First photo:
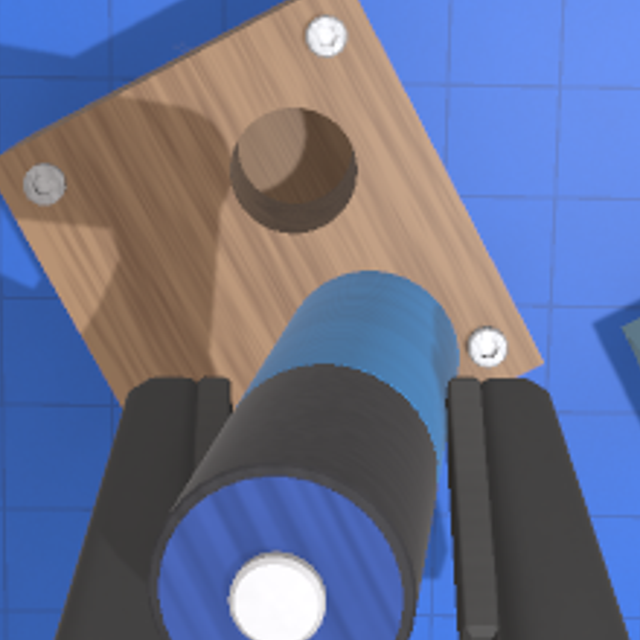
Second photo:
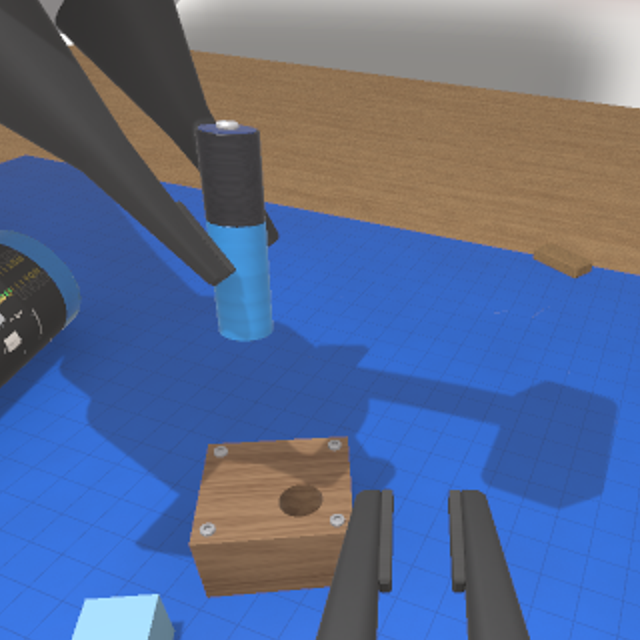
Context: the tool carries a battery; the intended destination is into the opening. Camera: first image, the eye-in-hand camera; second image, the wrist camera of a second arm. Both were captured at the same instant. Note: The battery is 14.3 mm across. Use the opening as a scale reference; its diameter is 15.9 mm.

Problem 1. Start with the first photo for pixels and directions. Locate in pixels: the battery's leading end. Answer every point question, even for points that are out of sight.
(371,355)
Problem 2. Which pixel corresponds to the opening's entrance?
(293,171)
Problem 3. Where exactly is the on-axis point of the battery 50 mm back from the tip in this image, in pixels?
(279,595)
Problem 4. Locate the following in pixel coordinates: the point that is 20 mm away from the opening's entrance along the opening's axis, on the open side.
(292,194)
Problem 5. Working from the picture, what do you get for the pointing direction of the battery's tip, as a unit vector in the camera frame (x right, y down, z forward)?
[0.12, -0.18, 0.98]
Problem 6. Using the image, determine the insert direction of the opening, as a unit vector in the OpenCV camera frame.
[-0.02, -0.17, 0.98]
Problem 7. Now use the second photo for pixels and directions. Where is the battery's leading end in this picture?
(246,330)
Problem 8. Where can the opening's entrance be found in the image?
(300,500)
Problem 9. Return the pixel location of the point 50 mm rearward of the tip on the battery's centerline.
(227,128)
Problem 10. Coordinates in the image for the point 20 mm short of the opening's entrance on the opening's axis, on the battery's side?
(295,460)
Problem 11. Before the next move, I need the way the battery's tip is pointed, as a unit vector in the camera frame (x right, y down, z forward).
[-0.08, 0.82, 0.56]
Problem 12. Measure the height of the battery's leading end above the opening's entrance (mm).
73.7 mm
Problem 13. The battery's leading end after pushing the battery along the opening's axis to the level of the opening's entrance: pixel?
(278,509)
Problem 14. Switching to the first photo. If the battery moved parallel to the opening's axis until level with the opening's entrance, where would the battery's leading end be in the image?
(349,213)
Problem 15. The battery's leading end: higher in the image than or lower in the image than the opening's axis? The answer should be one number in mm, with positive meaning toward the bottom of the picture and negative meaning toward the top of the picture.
5.3
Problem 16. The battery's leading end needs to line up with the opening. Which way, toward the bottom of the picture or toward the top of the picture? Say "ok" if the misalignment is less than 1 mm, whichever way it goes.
up
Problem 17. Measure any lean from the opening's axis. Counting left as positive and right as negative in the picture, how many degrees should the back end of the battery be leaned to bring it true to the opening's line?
-8°
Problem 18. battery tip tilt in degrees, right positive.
8
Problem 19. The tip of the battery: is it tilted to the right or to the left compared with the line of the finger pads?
right
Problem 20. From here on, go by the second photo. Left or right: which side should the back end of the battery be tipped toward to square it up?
Left
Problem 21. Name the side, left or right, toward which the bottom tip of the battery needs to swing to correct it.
right
